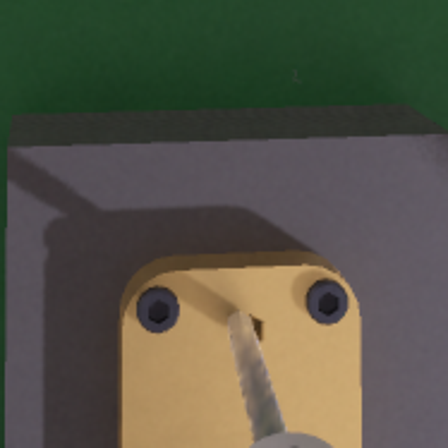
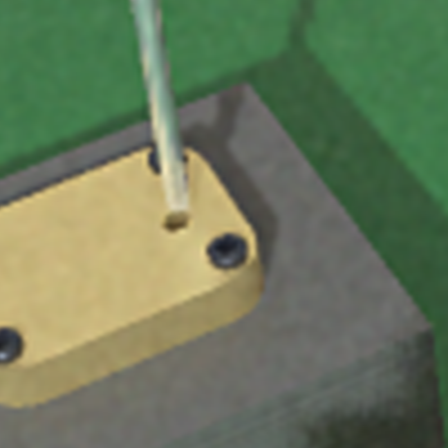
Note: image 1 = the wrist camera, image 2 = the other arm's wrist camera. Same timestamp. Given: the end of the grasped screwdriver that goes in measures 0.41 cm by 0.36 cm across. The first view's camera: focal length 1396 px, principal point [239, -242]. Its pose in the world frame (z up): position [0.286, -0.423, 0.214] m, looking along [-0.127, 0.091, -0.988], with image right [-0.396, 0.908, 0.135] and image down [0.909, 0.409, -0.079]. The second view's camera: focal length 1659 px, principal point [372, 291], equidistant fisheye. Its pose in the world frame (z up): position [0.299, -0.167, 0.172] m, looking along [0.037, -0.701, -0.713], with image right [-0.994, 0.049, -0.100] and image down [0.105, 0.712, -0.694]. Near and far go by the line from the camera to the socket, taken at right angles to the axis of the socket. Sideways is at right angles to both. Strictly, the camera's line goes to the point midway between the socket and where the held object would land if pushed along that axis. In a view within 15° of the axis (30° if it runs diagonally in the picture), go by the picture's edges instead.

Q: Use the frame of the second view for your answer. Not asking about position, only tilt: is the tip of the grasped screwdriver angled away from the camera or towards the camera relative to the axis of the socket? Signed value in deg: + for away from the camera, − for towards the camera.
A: -4
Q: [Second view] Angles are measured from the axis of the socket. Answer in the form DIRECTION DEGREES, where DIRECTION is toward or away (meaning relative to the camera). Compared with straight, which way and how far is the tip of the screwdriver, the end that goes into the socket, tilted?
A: toward 4
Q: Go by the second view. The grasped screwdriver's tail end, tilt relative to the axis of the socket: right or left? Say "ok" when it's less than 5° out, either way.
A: ok
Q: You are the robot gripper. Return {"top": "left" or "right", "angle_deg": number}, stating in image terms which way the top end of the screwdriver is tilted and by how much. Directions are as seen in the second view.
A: {"top": "right", "angle_deg": 3}
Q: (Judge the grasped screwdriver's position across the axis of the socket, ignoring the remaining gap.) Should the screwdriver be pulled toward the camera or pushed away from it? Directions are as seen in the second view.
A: pulled
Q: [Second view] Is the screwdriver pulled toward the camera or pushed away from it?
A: pushed
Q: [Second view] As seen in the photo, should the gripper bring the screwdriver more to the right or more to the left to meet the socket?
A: It should bring it more to the left.
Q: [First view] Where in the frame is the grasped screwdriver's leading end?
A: [238, 323]
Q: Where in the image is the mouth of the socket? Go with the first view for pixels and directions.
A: [248, 331]
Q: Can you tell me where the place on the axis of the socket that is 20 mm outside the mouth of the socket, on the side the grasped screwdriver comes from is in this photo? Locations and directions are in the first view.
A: [268, 377]
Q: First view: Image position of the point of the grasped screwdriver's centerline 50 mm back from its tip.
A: [268, 428]
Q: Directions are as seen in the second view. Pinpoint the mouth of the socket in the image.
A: [175, 220]
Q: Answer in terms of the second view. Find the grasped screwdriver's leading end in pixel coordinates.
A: [179, 205]
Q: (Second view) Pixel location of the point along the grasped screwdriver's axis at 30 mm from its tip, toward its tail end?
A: [153, 50]
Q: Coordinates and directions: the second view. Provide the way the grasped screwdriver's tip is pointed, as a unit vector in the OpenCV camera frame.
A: [0.07, 0.76, 0.65]
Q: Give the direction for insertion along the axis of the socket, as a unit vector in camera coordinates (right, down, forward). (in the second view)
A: [0.10, 0.69, 0.71]
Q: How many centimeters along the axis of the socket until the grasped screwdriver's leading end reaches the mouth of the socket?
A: 0.12 cm
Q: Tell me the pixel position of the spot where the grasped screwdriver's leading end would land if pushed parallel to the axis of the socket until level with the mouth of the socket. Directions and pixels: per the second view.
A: [181, 210]
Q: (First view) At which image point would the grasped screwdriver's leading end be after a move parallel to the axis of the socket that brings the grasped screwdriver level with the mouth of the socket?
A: [237, 321]
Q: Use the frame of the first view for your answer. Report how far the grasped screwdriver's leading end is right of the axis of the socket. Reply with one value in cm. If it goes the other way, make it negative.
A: -0.10
